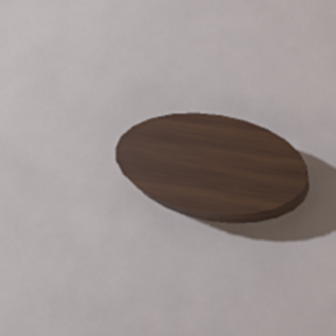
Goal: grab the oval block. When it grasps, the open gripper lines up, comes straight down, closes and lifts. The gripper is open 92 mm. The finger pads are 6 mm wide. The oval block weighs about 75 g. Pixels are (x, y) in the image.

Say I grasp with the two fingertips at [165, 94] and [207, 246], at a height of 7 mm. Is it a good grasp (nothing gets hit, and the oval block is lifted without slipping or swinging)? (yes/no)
yes
